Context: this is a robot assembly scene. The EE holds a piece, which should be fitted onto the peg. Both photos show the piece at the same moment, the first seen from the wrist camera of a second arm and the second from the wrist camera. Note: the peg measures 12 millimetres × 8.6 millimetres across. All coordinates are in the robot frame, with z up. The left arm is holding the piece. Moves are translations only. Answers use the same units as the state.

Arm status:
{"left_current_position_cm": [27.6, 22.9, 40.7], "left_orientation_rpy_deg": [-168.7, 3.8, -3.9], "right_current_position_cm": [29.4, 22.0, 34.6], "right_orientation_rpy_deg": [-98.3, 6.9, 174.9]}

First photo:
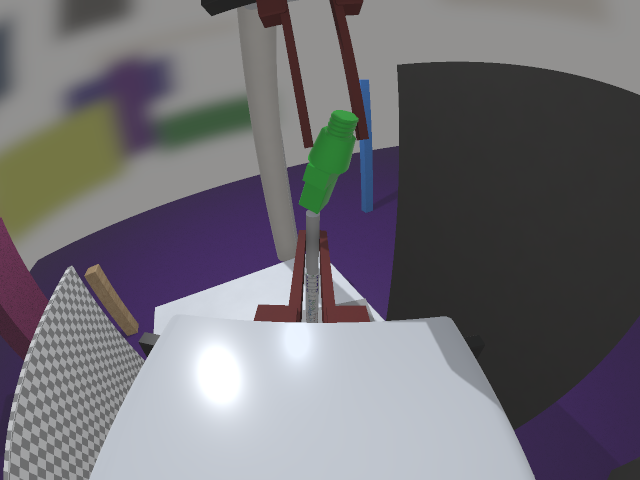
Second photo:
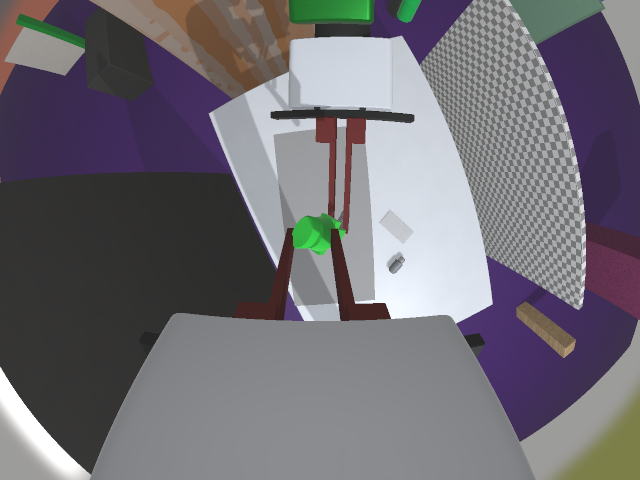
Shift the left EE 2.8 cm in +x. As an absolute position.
[30.4, 22.9, 40.7]
